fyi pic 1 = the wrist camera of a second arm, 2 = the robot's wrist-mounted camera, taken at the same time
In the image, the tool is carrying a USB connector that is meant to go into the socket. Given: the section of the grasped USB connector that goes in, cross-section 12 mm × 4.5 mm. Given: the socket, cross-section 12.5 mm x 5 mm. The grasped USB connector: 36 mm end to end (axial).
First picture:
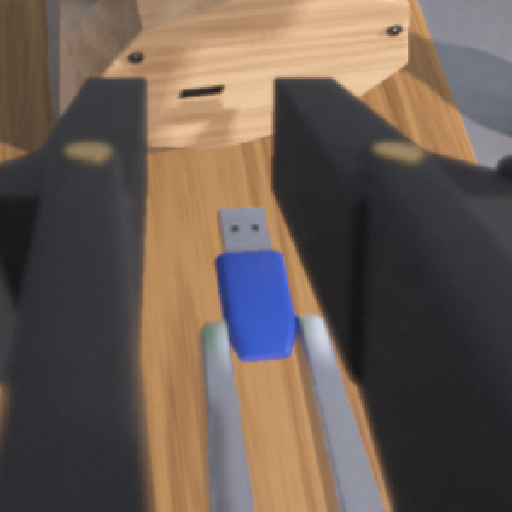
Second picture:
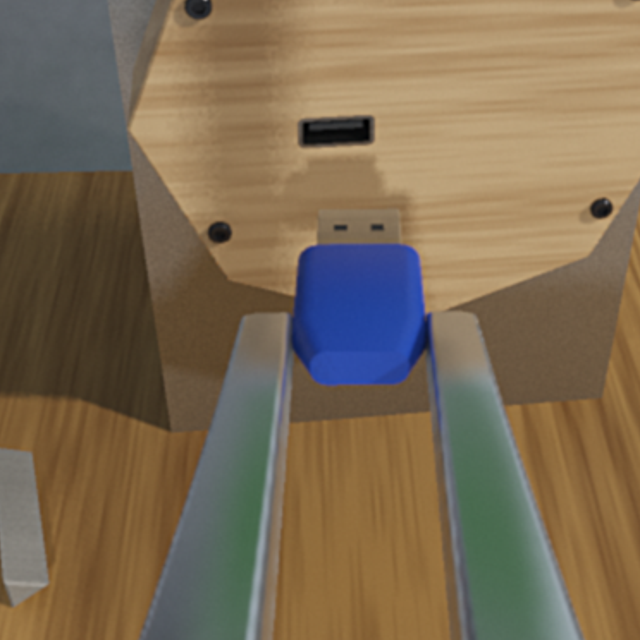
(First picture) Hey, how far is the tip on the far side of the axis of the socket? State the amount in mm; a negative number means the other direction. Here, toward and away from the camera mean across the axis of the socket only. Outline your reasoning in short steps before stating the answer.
The first picture: tip at [239, 211], socket at [201, 91]
The second picture: tip at [358, 221], socket at [336, 131]
Let g be the gap along the axis, d the offset away from the first picture's camera, and s the offset to the right in the first picture
s ≈ 2.5 mm
In the first picture it looks 32.4 mm out along the axis: 0.91 g + 0.42 d = 32.4
In the second picture it looks 13.6 mm out along the axis: 0.55 g + 0.83 d - 0.12 s = 13.6
Solving: g = 40.2 mm, d = -9.9 mm
Answer: -9.9
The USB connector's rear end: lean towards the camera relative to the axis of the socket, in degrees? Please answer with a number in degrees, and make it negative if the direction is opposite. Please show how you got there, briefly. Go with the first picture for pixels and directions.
If it were straight, the USB connector would be seen about 75° from end-on
It's seen about 65° from end-on
Its rear end leans 75 - 65 = 10° closer to the camera, so its tip points farther from the camera
Answer: 10
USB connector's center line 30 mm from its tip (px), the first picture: [261, 331]
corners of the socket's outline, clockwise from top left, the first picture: [182, 90], [223, 85], [220, 93], [180, 97]
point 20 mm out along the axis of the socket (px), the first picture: [216, 154]
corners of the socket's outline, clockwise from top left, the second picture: [301, 121], [370, 118], [370, 141], [302, 145]
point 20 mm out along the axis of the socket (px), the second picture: [347, 196]
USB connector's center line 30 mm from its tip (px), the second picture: [359, 339]
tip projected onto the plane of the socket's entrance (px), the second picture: [334, 83]
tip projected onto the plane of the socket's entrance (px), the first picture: [206, 75]
